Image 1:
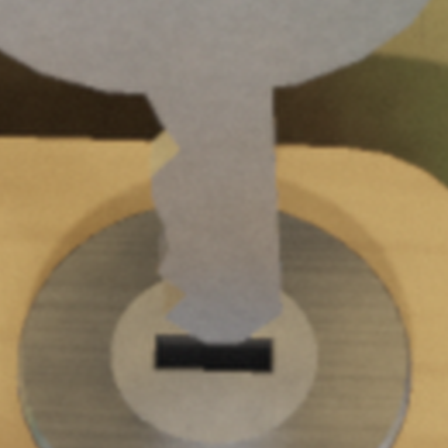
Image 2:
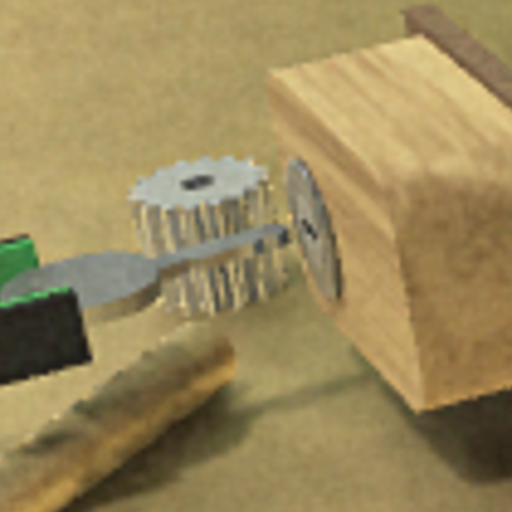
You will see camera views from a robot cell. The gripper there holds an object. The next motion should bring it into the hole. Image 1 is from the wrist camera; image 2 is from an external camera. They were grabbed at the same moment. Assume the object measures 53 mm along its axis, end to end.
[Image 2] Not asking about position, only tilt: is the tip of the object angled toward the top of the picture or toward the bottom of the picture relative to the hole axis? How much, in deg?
up, 1 deg
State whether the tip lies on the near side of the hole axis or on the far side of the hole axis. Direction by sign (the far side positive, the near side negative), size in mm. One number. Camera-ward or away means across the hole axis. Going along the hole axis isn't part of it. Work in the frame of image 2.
0
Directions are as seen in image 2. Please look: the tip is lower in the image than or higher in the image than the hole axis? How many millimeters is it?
higher, 1 mm
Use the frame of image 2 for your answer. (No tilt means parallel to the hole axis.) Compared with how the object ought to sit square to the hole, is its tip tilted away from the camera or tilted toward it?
Away from the camera
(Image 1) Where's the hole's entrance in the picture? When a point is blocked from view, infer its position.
(214, 353)
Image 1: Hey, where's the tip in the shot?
(223, 326)
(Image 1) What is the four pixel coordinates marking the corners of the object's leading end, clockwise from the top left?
(206, 310), (241, 309), (241, 341), (206, 343)
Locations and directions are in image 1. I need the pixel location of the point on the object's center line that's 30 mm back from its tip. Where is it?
(197, 10)
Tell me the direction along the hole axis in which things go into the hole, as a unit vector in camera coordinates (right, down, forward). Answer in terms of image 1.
[0.01, 0.66, 0.75]
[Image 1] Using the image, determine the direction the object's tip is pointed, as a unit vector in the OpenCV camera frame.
[0.06, 0.66, 0.75]
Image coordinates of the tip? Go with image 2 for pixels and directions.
(288, 233)
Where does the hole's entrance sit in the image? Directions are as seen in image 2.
(310, 230)
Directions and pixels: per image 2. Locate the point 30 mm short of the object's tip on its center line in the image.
(129, 278)
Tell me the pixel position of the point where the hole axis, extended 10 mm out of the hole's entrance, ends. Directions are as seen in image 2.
(256, 244)
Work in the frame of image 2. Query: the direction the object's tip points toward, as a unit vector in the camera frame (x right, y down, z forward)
[0.85, -0.33, 0.40]
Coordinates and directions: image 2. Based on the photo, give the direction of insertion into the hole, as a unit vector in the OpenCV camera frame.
[0.88, -0.30, 0.36]
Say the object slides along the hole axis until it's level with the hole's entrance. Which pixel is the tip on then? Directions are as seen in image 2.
(308, 227)
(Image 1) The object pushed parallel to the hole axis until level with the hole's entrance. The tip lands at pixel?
(223, 359)
